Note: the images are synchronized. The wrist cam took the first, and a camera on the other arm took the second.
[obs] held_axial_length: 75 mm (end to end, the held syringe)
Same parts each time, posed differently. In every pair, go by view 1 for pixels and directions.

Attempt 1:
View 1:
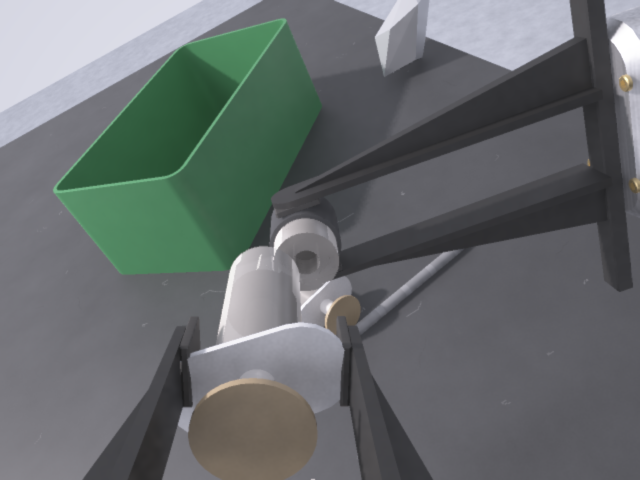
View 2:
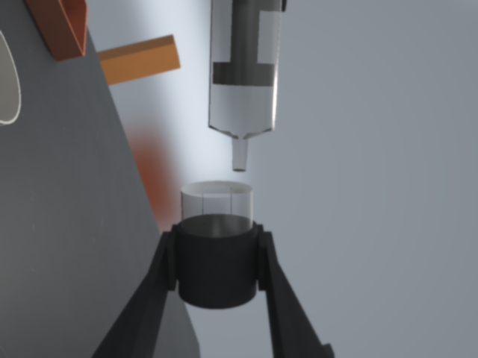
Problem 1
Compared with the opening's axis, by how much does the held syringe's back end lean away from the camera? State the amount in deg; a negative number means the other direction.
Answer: -2.3

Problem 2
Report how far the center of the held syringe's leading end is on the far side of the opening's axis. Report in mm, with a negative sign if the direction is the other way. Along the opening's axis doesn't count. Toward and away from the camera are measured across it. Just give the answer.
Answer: -2.6

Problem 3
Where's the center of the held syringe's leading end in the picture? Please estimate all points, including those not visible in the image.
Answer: (266, 259)

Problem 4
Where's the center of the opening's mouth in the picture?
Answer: (306, 262)

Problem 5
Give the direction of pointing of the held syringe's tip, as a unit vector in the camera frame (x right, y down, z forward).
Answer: [-0.04, -0.39, 0.92]

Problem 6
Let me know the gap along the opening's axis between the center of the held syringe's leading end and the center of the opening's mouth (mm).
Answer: 3.0

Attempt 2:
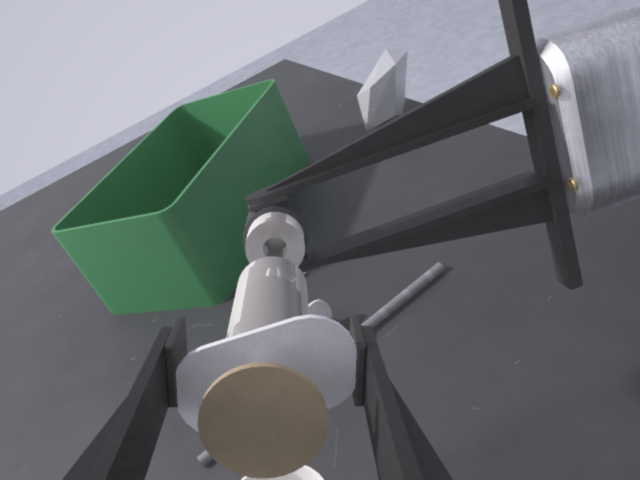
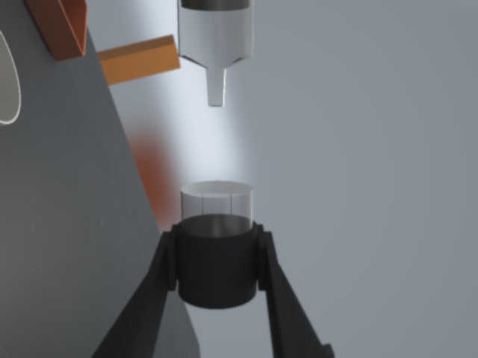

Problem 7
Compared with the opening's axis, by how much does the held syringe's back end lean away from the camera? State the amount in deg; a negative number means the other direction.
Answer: 0.0

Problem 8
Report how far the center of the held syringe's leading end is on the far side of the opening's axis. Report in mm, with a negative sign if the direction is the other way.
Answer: 0.0

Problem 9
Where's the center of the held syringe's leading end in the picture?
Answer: (273, 272)

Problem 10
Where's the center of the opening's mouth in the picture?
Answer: (275, 249)

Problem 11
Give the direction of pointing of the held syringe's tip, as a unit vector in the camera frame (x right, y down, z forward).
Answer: [-0.04, -0.31, 0.95]

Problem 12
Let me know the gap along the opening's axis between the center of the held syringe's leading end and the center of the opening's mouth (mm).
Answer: 22.4

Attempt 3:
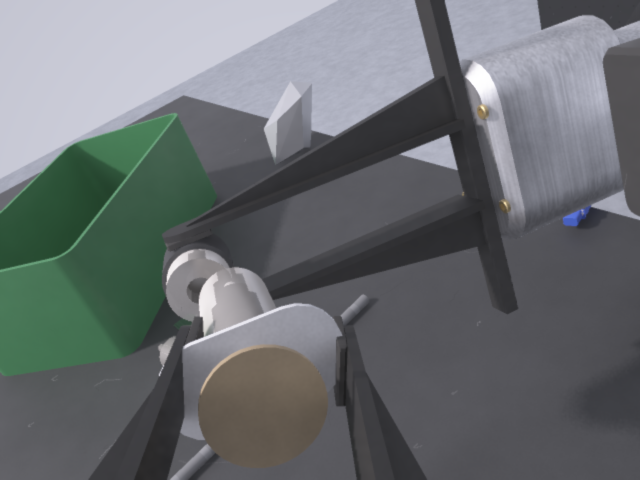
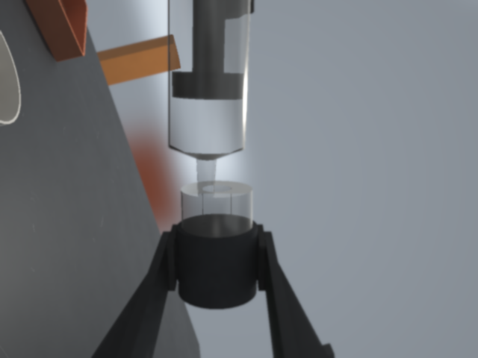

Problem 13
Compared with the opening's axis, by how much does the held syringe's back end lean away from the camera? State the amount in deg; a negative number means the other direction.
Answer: -1.9

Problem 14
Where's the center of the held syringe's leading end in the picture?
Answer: (230, 288)

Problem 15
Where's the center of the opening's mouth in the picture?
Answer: (200, 290)

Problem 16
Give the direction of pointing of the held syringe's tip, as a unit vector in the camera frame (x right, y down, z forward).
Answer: [-0.21, -0.21, 0.96]

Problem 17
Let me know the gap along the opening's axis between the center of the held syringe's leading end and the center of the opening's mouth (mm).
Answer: 0.2
